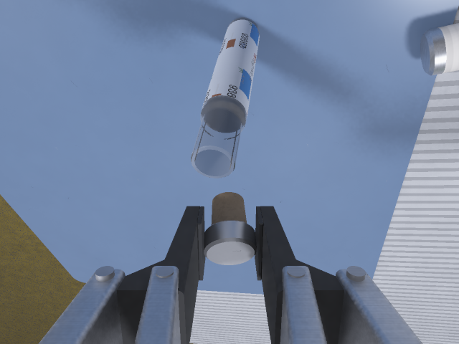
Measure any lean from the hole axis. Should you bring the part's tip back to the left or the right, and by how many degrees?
The right, 10°
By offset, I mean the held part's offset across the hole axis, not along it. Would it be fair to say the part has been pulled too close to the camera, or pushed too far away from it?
pushed
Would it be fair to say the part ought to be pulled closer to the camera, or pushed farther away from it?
pulled
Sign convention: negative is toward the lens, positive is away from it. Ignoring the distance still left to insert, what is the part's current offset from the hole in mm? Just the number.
15.3
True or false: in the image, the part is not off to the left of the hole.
True
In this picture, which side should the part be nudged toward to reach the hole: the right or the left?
It should be nudged toward the left.
